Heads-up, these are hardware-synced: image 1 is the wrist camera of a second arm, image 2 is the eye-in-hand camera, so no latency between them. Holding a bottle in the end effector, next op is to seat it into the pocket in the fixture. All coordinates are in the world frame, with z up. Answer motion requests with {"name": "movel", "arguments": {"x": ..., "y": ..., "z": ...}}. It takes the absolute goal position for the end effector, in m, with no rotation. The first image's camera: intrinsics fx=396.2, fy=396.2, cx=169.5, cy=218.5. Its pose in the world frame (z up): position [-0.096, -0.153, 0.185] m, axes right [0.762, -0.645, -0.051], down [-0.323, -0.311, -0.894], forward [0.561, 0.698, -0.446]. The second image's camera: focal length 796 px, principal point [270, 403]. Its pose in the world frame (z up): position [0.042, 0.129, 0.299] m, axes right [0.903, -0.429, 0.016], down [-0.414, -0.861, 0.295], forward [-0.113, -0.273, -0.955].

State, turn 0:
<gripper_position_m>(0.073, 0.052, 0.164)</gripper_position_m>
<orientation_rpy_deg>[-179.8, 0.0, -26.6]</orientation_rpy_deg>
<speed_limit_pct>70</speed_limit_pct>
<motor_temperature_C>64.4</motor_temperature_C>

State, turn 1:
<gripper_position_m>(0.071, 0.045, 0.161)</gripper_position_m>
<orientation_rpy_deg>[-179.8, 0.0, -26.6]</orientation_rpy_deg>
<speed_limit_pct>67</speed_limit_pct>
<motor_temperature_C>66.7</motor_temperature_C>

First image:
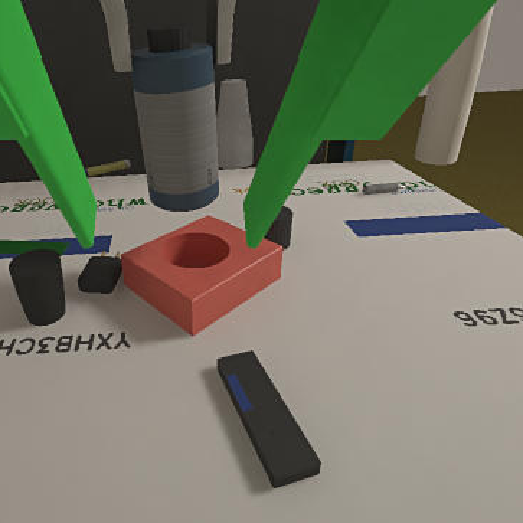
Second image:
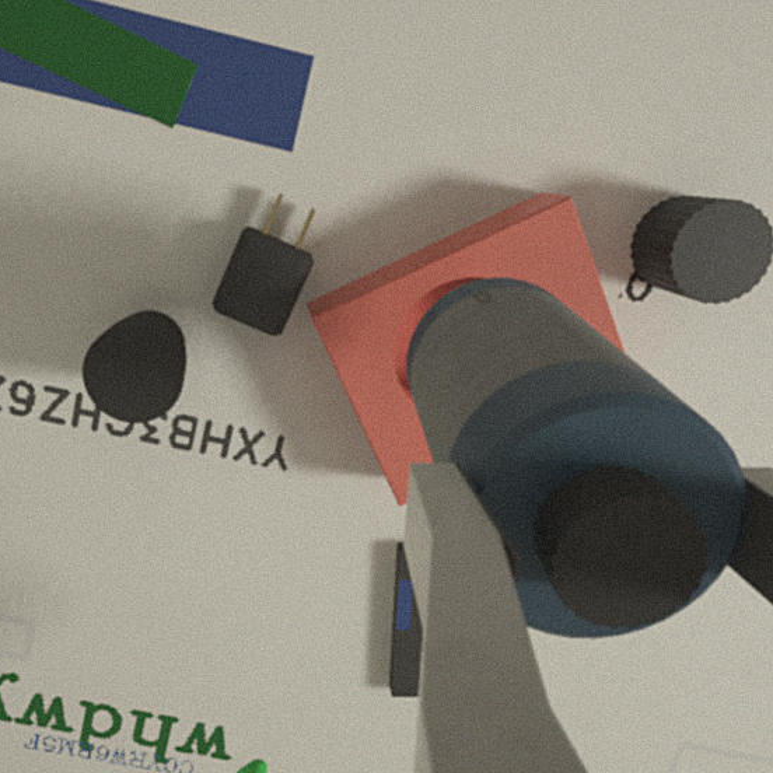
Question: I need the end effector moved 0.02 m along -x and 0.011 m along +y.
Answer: {"name": "movel", "arguments": {"x": 0.051, "y": 0.056, "z": 0.161}}

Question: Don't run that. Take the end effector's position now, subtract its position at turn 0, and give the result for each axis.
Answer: (-0.002, -0.007, -0.003)
